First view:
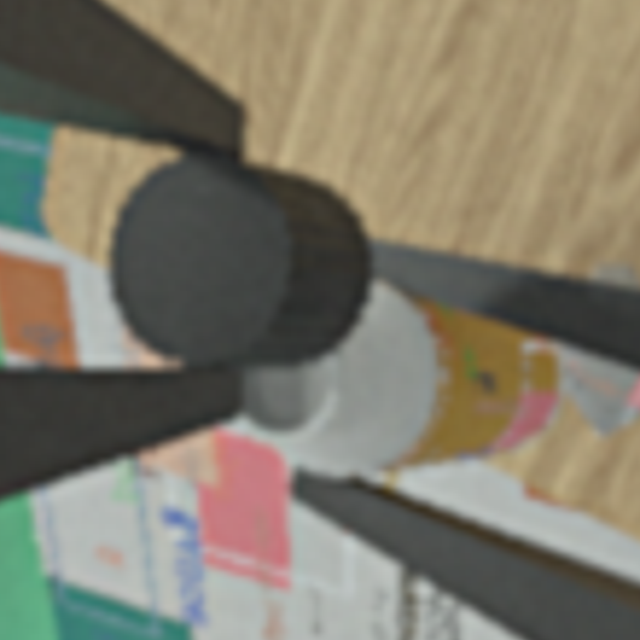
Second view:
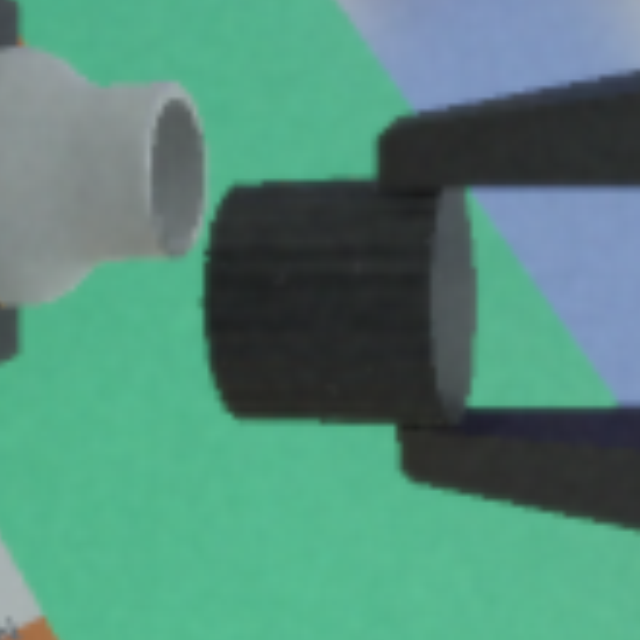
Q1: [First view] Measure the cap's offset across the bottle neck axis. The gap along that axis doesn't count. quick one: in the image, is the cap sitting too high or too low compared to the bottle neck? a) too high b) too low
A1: a
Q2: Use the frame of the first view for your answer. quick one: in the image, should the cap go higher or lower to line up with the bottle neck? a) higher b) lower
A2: b
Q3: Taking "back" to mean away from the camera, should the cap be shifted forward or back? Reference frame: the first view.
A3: back
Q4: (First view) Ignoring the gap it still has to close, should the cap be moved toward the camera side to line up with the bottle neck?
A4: No
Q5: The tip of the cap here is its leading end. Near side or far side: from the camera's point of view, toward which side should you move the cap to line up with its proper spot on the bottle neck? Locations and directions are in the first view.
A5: Far side
